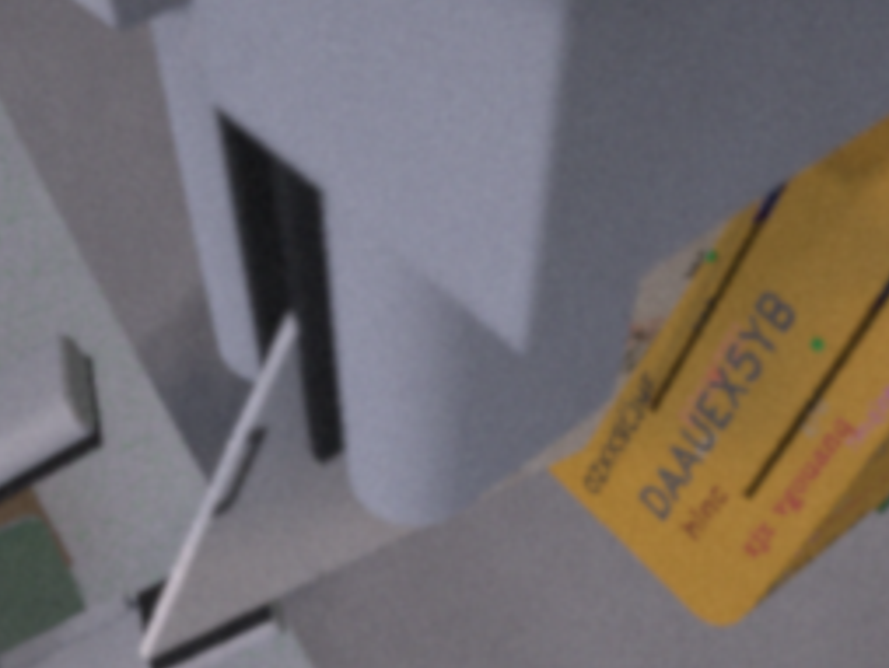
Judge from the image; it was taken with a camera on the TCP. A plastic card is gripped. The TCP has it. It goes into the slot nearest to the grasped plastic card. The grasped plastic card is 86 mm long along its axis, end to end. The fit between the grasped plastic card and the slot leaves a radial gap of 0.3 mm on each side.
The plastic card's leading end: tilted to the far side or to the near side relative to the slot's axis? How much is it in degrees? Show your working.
If it were straight, the plastic card would be seen about 34° from end-on
It's seen about 16° from end-on
Its tail end leans 34 - 16 = 18° to the near side, so its leading end points to the far side
Final answer: far side, 18°
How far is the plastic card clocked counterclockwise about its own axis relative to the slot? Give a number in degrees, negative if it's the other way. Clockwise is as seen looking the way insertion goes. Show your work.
Across its leading end, its midline runs from [586, 439] to [787, 121]
Matched to the slot, that would run from [582, 436] to [791, 124]
So it's rolled about 1° counterclockwise
Final answer: 1
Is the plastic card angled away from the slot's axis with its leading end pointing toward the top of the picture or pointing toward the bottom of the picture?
down
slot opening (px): [730, 271]
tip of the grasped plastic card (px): [684, 286]
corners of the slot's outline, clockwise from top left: [814, 111], [822, 117], [656, 410], [649, 403]
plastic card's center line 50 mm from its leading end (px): [528, 306]
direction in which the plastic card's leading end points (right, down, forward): [0.51, -0.26, 0.82]
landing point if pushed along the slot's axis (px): [732, 271]
